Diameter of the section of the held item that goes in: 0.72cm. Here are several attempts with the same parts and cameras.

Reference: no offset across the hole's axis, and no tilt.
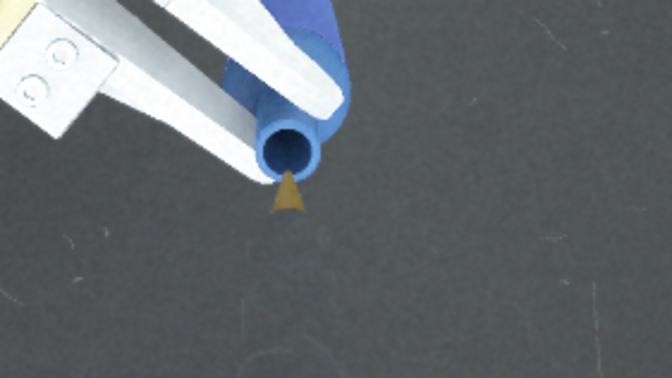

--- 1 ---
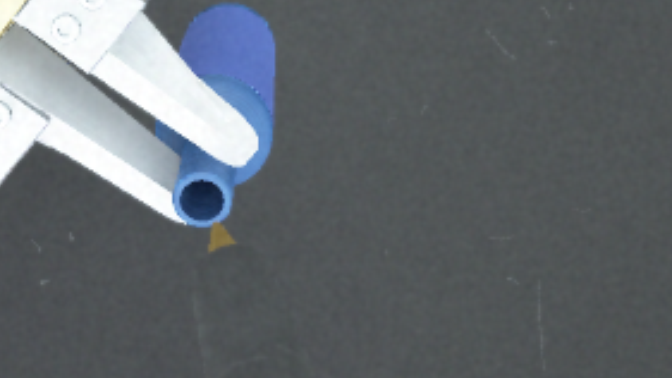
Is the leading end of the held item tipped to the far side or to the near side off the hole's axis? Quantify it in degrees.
far side, 10°

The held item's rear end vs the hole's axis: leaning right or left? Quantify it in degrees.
right, 7°

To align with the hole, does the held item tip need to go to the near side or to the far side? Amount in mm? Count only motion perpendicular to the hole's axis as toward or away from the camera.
far side, 9.3 mm

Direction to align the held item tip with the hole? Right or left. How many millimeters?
left, 3.1 mm

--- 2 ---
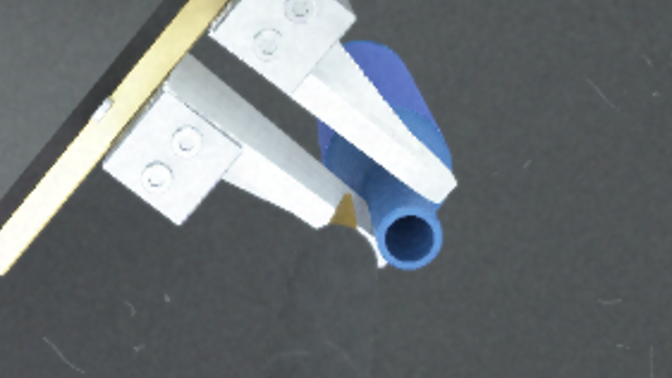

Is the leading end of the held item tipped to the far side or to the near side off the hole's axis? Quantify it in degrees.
far side, 2°

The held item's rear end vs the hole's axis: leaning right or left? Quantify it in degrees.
left, 7°

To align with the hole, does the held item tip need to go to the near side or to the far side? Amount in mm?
far side, 12.9 mm

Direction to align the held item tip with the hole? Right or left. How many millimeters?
right, 8.1 mm

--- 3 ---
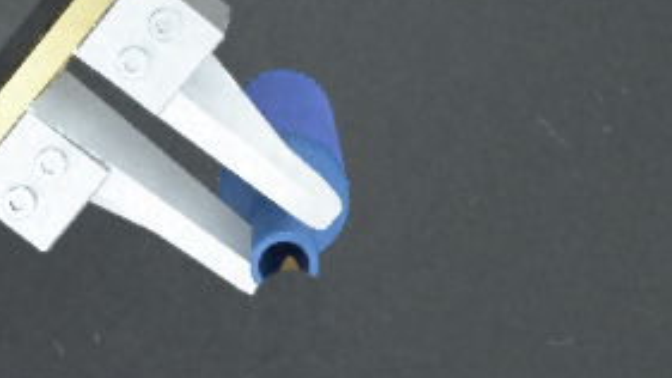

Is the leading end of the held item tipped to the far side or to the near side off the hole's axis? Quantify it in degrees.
far side, 6°

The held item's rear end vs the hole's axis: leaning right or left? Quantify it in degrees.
0°

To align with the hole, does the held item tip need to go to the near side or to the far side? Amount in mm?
far side, 1.6 mm

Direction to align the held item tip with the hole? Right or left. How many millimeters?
left, 1.0 mm

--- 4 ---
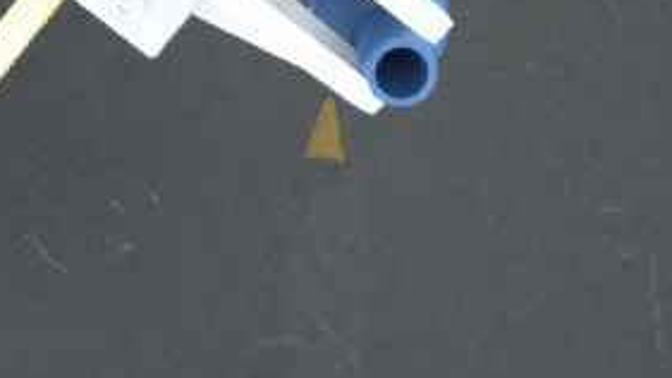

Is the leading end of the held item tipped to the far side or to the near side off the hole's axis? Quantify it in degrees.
near side, 9°

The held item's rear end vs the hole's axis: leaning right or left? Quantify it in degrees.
left, 8°

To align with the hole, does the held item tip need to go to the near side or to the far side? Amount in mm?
near side, 0.8 mm

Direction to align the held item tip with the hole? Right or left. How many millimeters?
right, 12.0 mm

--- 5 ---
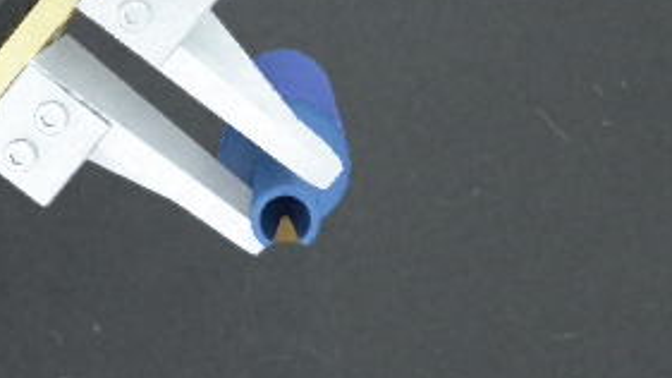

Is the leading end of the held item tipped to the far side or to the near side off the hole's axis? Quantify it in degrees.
0°

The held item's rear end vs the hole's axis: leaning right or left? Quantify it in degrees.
0°

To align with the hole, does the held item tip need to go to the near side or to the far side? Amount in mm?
far side, 0.5 mm

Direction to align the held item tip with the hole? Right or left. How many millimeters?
left, 0.1 mm

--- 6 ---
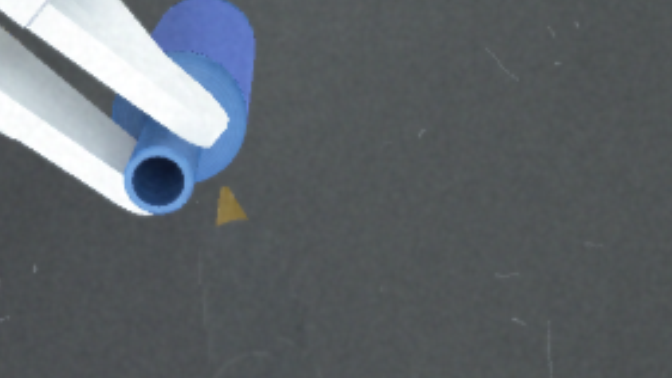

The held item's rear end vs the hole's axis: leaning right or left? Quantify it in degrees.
right, 7°

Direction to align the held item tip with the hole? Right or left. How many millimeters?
left, 10.6 mm
